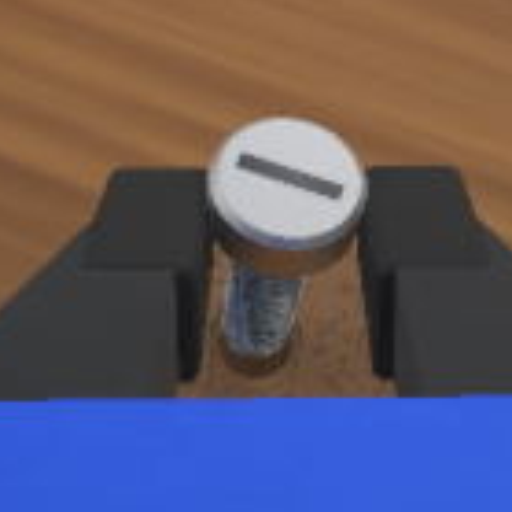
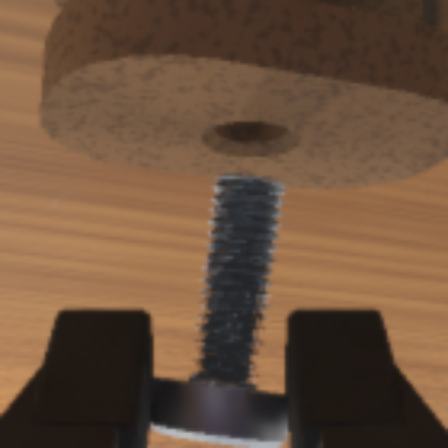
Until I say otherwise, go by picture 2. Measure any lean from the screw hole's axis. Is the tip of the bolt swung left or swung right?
It's swung right.
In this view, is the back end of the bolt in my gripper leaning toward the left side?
Yes
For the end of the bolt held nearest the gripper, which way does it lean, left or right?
left
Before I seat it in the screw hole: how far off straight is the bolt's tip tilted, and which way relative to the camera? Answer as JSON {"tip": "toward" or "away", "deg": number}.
{"tip": "toward", "deg": 9}
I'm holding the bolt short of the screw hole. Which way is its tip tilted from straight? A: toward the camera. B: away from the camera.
A
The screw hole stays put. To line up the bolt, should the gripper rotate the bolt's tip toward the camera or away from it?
Rotate the tip 9° away from the camera.
